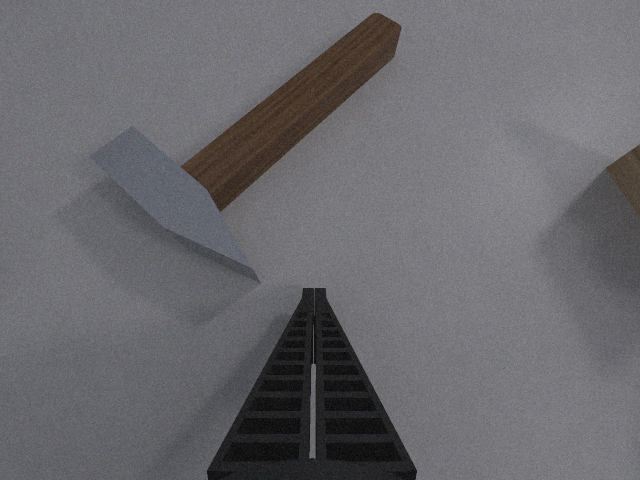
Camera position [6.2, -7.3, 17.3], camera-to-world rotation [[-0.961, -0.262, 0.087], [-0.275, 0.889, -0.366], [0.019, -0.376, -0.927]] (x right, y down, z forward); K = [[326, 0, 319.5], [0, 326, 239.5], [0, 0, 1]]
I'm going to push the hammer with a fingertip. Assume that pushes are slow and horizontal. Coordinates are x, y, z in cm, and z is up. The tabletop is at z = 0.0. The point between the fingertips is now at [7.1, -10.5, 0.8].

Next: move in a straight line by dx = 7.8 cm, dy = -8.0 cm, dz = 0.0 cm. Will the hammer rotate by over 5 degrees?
Yes
